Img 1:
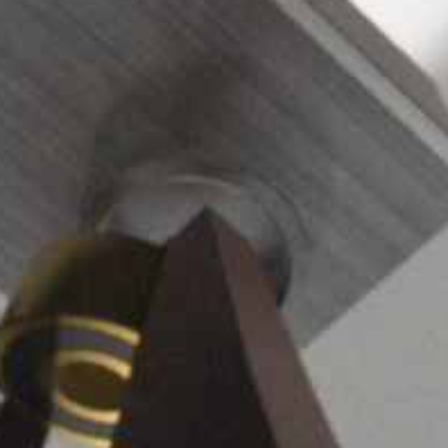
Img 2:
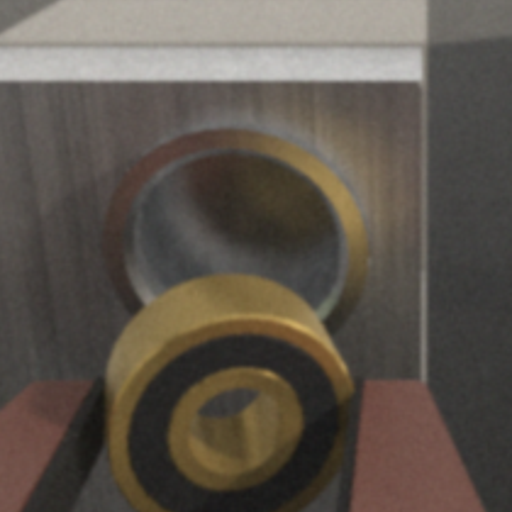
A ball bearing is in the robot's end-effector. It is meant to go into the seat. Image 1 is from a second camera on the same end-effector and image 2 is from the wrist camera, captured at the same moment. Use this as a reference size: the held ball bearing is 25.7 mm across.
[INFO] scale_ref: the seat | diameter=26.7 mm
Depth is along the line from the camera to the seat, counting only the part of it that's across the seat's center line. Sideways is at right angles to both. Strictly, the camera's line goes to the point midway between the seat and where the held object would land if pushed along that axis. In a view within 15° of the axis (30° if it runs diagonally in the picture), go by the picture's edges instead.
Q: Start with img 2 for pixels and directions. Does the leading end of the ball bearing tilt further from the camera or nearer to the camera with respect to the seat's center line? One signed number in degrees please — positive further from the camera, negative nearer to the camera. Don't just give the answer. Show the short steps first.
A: Leading end at (222, 379)
10 mm back along its center line: (234, 422)
If it were straight, that would be at (203, 433)
The difference has a component of 17.0 px nearer to the camera
At about 7.94 px/mm, that's 17.0 / 7.94 = 2.1 mm
Its rear end leans asin(2.1 / 10) = 12° that way, so its leading end points further from the camera
Answer: +12

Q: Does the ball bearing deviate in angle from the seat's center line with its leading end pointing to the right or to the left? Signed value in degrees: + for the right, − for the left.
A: -15

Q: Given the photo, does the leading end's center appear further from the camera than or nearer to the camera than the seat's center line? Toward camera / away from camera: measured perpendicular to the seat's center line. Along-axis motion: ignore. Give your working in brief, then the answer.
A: Img 2: leading end at (222, 379), seat at (236, 253)
Img 1: leading end at (124, 304), seat at (190, 268)
Let g be the gap along the axis, d the offset away from img 2's camera, and s the offset to the right in img 2
s ≈ 3.8 mm
In img 2 it looks 13.8 mm out along the axis: 0.48 g + 0.88 d - 0.03 s = 13.8
In img 1 it looks 5.7 mm out along the axis: 0.53 g - 0.69 d + 0.49 s = 5.7
Solving: g = 16.3 mm, d = 6.9 mm
Answer: Further
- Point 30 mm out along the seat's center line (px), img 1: (163, 411)
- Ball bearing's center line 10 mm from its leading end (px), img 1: (99, 373)
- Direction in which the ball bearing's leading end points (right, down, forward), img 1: [0.15, -0.60, 0.78]
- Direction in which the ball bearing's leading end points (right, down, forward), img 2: [-0.32, -0.22, 0.92]
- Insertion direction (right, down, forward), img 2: [0.00, -0.34, 0.94]
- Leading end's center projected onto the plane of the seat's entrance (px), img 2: (247, 307)
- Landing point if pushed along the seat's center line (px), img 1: (144, 238)

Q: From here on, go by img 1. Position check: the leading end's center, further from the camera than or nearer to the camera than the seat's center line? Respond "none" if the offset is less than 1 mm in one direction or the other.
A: Nearer

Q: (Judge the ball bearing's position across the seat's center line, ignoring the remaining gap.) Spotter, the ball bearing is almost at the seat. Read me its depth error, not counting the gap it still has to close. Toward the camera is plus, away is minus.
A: +3.1 mm

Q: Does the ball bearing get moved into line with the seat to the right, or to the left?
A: right

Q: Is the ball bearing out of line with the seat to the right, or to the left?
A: left
